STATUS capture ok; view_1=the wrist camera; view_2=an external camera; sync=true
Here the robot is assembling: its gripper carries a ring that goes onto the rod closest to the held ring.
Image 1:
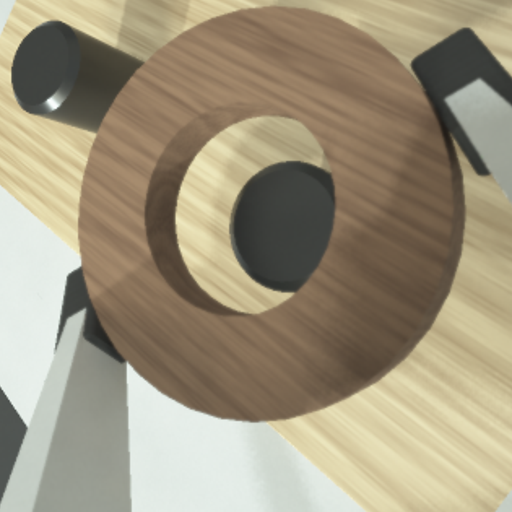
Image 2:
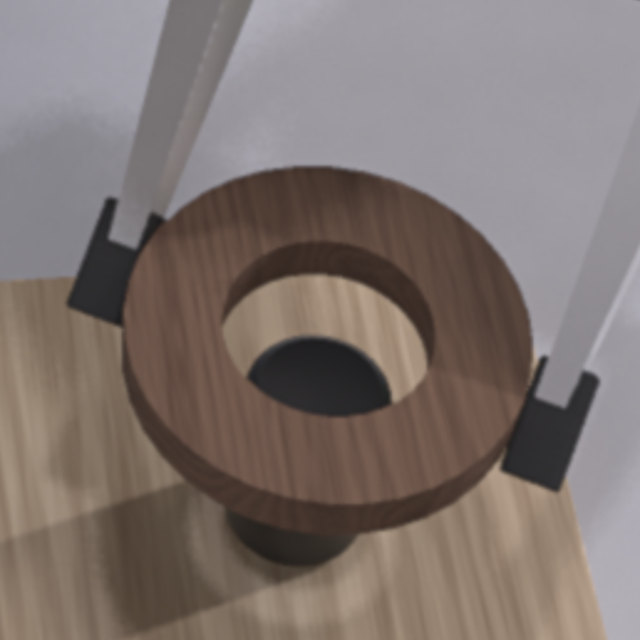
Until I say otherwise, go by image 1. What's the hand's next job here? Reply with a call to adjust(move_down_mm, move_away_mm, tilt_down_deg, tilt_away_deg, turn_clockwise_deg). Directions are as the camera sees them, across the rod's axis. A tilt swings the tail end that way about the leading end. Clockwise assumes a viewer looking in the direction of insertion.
adjust(1.1, -0.3, 0, 0, 0)
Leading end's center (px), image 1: (258, 213)
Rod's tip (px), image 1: (282, 225)
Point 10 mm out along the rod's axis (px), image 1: (257, 220)
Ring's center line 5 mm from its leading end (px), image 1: (244, 210)
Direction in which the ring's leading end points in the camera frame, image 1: [0.56, 0.11, 0.82]
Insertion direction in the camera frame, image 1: [0.57, 0.11, 0.82]
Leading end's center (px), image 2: (321, 360)
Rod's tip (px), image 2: (319, 389)
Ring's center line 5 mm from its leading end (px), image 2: (325, 342)
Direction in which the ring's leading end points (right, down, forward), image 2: [-0.04, 0.63, 0.78]
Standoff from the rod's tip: 9.5 mm
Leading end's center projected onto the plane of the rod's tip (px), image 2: (314, 393)
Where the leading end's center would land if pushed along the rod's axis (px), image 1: (282, 218)
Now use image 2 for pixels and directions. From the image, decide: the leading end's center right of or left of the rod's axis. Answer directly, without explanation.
Left
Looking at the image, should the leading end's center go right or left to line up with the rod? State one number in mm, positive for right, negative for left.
0.6
